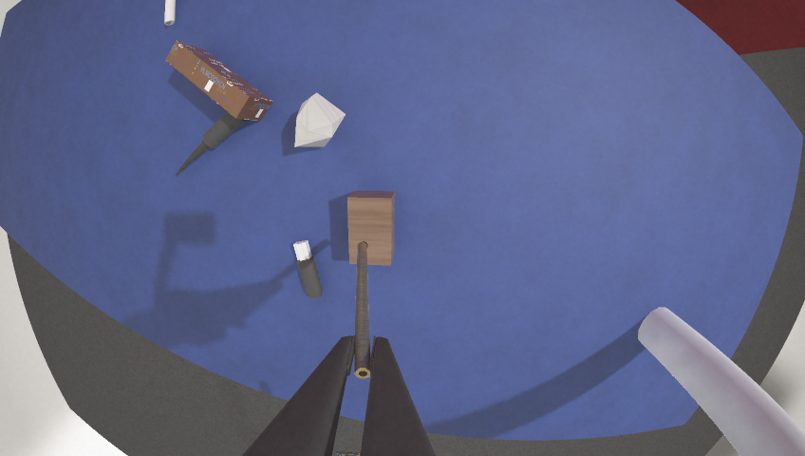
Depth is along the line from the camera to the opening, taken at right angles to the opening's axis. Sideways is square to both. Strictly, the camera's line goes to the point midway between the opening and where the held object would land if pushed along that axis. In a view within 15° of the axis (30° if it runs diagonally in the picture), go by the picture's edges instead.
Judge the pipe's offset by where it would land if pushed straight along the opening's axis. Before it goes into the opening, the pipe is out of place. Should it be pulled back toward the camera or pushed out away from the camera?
Pushed out
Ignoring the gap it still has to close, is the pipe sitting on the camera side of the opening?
Yes
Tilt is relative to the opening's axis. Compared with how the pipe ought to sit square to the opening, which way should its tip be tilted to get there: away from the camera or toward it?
Away from the camera
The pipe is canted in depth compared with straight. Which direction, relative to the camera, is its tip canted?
Toward the camera
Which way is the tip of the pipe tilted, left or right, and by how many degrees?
Left, 11.8 degrees
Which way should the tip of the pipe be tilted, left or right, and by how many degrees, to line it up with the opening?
Right, 11.8 degrees
